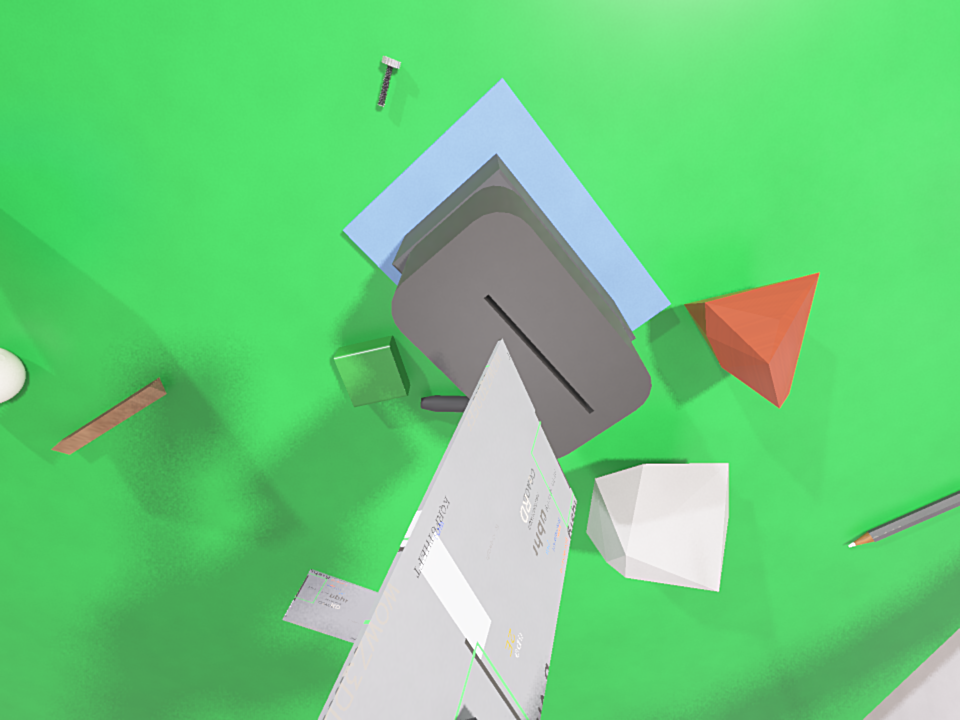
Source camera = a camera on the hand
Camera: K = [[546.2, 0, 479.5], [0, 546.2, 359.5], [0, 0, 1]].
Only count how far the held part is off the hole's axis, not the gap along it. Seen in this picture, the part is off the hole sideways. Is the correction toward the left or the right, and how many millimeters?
Toward the right, 4.0 mm

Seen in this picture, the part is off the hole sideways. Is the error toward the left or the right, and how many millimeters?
Toward the left, 4.0 mm

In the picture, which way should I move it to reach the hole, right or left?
right

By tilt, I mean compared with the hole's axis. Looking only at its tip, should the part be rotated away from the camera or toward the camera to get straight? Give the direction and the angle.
Away from the camera, 2°

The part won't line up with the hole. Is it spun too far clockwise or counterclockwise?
It's spun 17° too far clockwise.

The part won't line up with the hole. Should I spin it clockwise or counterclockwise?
Spin it 17° counterclockwise.

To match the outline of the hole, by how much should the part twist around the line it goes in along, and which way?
Anticlockwise, 17°.

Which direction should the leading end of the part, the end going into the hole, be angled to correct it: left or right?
left
